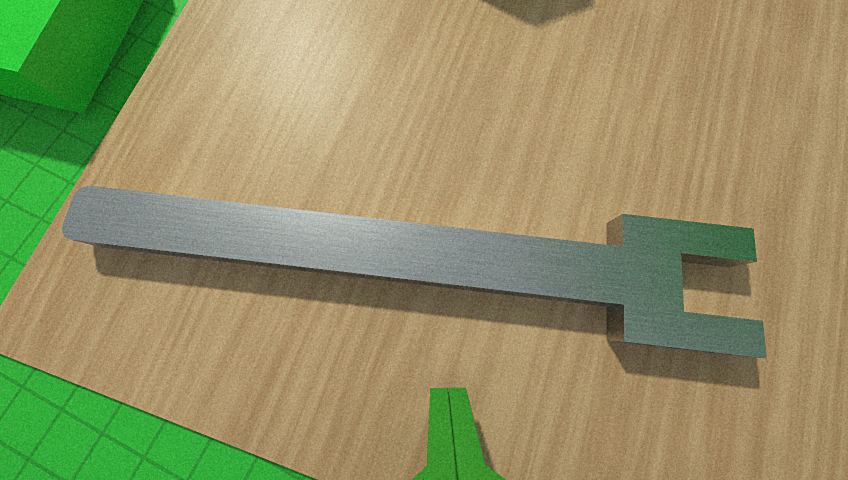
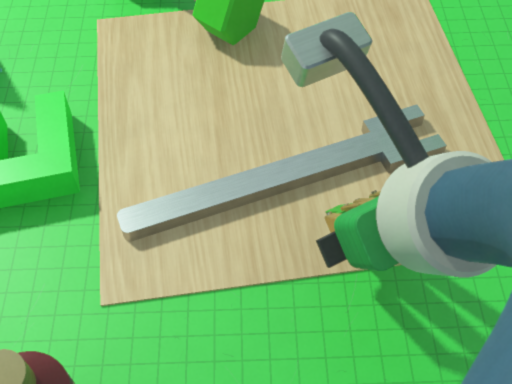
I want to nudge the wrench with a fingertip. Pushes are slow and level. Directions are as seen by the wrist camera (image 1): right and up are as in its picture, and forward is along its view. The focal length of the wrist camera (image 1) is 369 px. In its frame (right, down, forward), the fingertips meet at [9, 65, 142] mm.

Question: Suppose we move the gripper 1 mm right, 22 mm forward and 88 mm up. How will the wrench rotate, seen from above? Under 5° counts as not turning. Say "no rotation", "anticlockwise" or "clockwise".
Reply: anticlockwise
